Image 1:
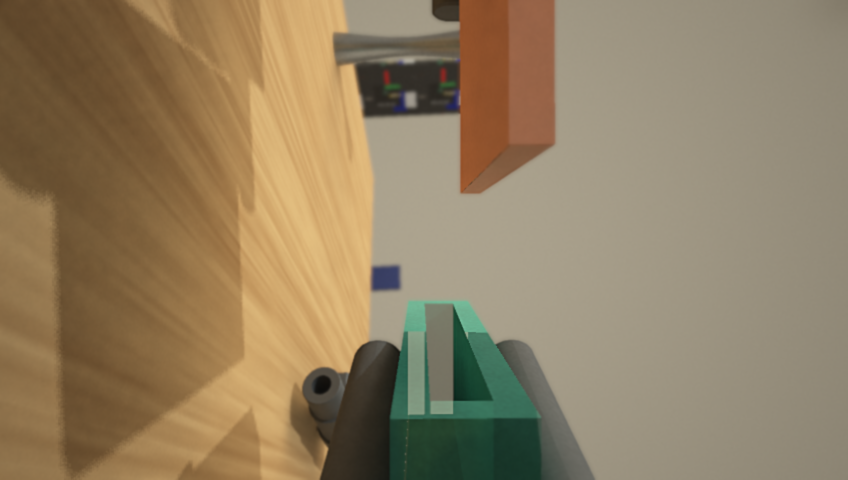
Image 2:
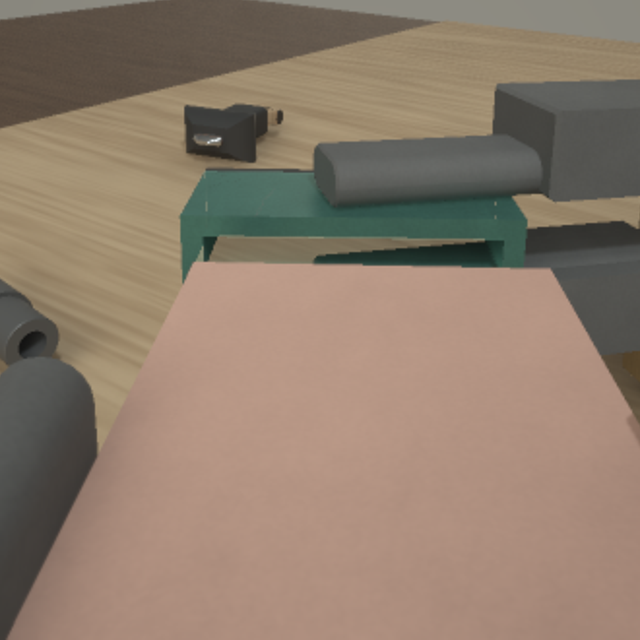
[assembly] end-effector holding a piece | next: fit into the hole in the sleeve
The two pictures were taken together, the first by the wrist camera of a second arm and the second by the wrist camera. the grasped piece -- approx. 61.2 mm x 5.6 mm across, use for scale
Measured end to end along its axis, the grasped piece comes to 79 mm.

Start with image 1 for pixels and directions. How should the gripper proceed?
Move the piece 8.5 mm left and 1.5 mm to the far side. Then push it straight in.
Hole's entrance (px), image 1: (445, 333)
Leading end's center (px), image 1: (489, 178)
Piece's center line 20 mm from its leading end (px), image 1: (489, 75)
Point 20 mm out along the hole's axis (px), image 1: (446, 233)
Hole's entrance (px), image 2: (354, 256)
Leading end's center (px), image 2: (372, 279)
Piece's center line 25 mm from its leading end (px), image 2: (375, 352)
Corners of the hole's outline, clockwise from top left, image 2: (202, 236), (504, 240), (501, 274), (203, 271)
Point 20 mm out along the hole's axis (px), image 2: (356, 296)
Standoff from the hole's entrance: 30.7 mm
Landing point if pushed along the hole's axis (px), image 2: (366, 219)
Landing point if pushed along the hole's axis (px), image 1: (489, 336)
